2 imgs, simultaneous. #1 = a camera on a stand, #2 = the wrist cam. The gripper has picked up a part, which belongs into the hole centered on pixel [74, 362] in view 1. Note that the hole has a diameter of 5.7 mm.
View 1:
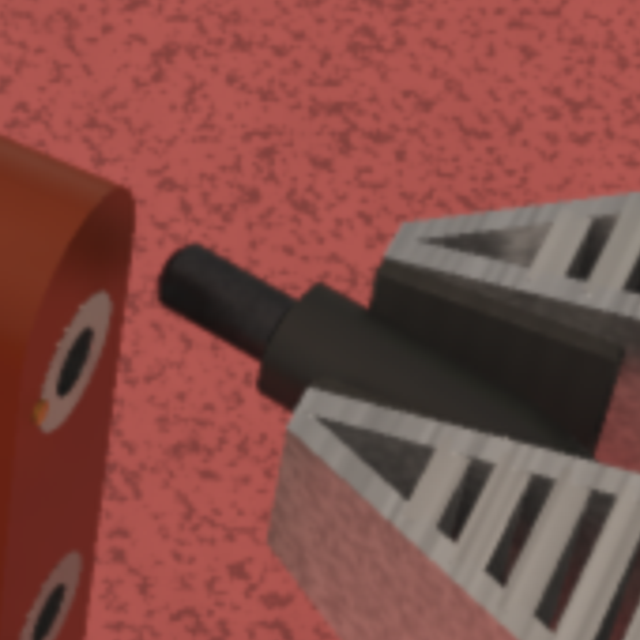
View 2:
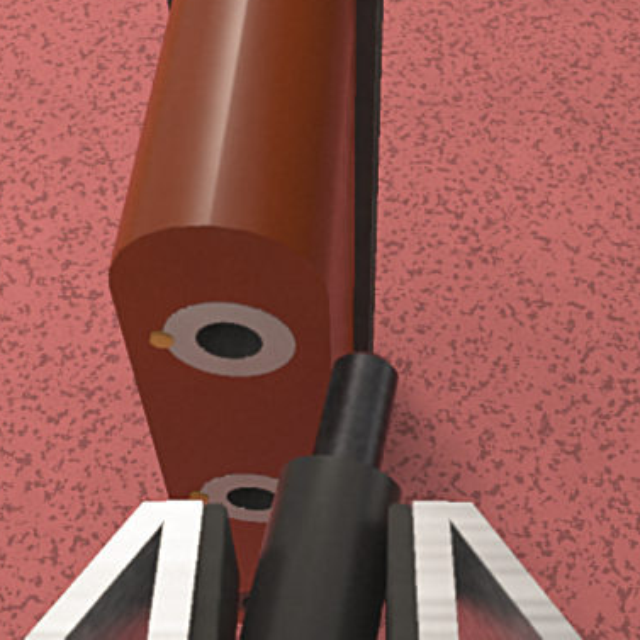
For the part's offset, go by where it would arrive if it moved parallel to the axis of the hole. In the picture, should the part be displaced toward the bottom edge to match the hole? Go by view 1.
Yes
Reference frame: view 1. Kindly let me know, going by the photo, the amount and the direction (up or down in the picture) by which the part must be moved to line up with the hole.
Down, 9.1 mm
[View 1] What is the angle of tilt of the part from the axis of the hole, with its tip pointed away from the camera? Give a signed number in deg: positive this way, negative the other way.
5
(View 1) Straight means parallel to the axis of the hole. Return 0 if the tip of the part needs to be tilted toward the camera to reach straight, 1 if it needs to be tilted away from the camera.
0
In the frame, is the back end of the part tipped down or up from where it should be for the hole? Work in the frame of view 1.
down
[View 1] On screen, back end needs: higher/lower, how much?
Higher, 6°
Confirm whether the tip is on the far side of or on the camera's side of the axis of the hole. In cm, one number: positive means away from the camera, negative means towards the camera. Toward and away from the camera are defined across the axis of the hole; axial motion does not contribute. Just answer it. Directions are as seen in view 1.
0.74
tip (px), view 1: [171, 269]
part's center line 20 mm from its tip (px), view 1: [394, 398]
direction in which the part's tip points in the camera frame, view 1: [-0.81, -0.50, 0.31]
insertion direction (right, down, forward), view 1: [-0.88, -0.40, 0.24]
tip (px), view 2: [367, 363]
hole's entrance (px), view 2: [229, 340]
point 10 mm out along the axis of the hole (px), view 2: [213, 447]
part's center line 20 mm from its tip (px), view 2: [316, 600]
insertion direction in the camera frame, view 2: [0.06, -0.78, 0.63]
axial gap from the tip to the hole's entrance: 0.20 cm
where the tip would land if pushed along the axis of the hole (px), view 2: [368, 343]
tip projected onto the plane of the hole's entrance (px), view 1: [147, 259]
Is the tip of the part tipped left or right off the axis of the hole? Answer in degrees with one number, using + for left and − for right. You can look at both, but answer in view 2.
-8
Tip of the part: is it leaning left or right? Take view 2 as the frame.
Right.
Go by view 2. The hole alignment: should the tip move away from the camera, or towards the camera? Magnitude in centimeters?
away, 0.16 cm
